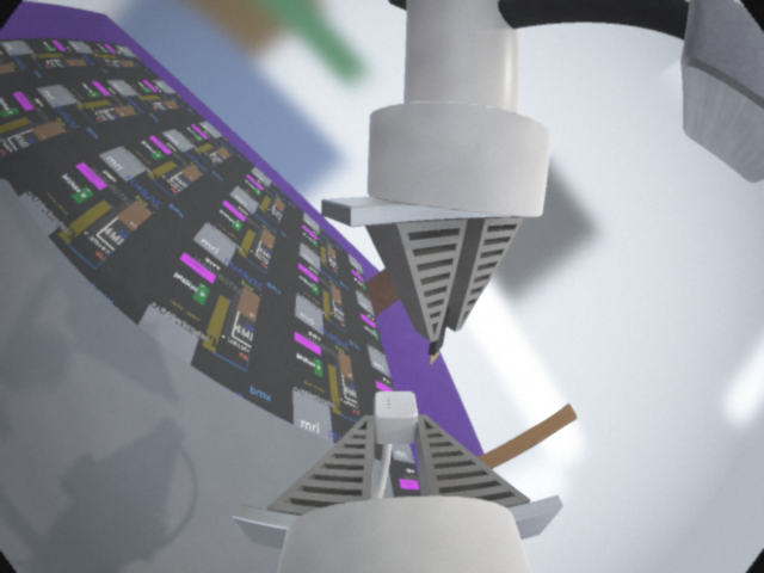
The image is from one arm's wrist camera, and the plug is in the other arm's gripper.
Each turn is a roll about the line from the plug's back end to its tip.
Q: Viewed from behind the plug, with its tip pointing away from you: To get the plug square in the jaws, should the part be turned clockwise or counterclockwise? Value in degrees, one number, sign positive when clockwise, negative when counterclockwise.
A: 23
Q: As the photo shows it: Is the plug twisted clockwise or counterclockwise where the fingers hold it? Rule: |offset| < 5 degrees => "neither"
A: Counterclockwise
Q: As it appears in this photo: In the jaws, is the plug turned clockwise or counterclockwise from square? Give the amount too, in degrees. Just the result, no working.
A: 23 degrees counterclockwise
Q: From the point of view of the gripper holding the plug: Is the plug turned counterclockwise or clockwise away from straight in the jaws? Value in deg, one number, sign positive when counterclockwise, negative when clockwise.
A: 23
